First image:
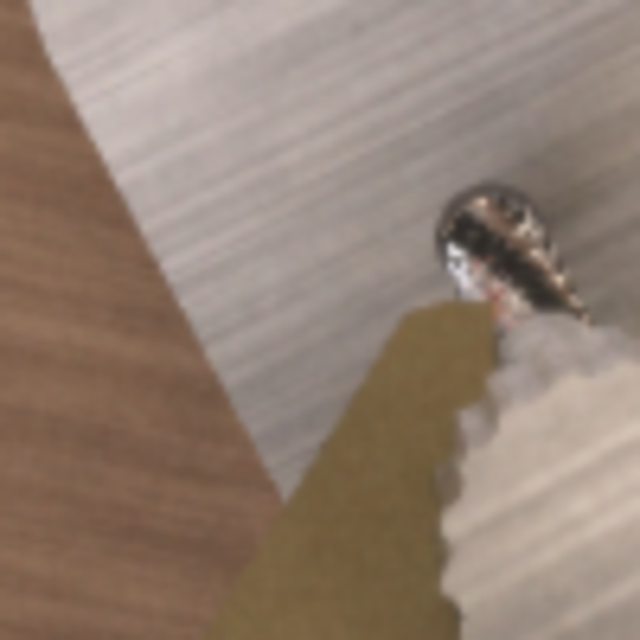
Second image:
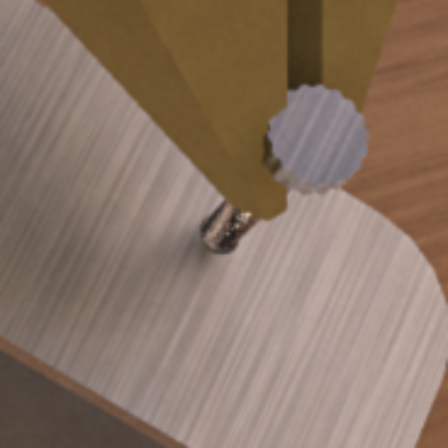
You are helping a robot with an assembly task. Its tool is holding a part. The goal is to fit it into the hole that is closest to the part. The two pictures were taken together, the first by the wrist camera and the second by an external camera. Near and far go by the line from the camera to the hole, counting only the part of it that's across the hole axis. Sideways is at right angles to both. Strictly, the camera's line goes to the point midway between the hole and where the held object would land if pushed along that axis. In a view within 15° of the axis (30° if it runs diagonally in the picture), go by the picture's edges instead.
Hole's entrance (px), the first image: x=491, y=237
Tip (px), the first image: x=492, y=243
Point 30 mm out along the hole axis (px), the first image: x=462, y=447
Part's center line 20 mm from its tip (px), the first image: x=547, y=368
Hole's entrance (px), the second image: x=219, y=234
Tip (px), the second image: x=219, y=232
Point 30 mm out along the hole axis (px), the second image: x=321, y=142
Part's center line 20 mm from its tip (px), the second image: x=268, y=184
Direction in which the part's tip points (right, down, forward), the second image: [-0.25, 0.26, 0.93]
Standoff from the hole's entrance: 0 mm
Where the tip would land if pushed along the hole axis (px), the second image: x=218, y=233
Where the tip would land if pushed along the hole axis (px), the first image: x=492, y=241

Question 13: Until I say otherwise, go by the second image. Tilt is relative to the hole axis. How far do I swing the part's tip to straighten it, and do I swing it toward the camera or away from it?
8°, toward the camera
